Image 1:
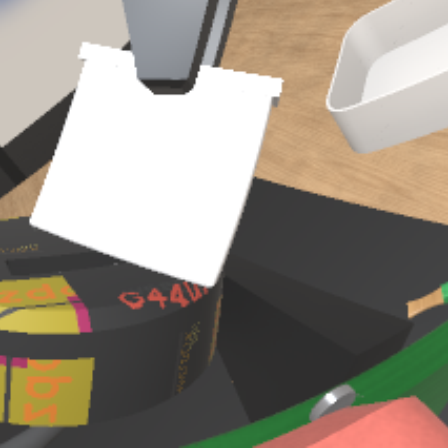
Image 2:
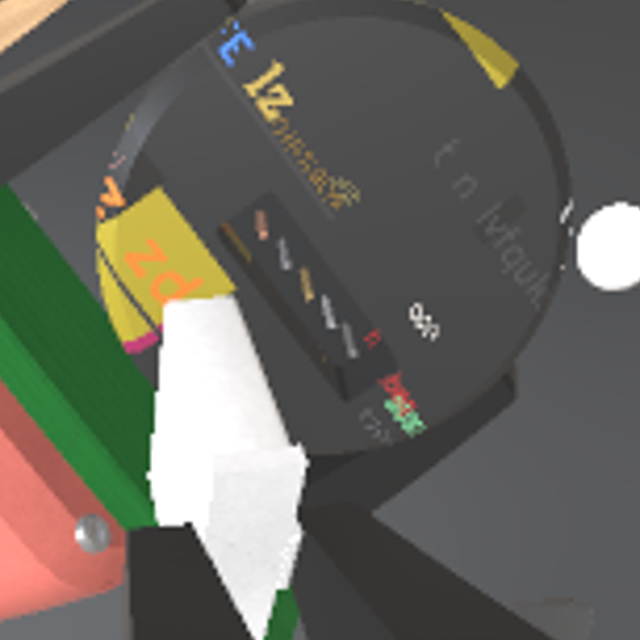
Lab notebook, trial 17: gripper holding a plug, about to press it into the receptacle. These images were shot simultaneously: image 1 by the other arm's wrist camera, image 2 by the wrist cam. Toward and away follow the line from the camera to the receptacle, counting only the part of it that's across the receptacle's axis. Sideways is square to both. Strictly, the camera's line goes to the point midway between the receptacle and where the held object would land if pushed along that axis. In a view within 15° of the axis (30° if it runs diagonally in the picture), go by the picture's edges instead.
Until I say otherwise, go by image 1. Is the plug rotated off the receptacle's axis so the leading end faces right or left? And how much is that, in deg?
left, 19 deg
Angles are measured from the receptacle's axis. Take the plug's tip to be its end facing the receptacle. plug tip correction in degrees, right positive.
19
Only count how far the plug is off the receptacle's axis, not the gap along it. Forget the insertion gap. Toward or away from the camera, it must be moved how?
Away from the camera
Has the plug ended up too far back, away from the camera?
No
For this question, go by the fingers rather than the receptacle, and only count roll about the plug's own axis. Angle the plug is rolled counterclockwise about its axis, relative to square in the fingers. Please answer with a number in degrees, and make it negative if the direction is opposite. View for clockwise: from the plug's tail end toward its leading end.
0
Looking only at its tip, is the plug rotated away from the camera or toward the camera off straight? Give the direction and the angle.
Toward the camera, 9°
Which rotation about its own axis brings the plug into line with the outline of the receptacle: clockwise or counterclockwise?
counterclockwise
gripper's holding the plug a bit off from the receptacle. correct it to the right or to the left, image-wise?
to the left
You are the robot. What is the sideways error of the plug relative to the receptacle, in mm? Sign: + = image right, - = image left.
+4 mm
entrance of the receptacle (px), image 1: (91, 259)
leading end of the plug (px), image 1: (122, 255)
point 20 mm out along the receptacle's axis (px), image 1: (92, 127)
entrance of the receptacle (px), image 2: (310, 300)
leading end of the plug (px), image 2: (190, 393)
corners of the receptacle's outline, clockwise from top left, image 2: (212, 230), (271, 188), (403, 365), (345, 404)
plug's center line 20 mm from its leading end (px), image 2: (231, 540)
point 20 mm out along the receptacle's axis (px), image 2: (326, 383)
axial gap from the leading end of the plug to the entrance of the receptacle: 5 mm
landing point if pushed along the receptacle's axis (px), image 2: (192, 371)
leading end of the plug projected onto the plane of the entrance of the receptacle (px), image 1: (120, 294)
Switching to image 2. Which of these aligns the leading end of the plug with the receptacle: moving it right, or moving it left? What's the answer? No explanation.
right
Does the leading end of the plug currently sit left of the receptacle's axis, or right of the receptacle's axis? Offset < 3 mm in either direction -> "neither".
left
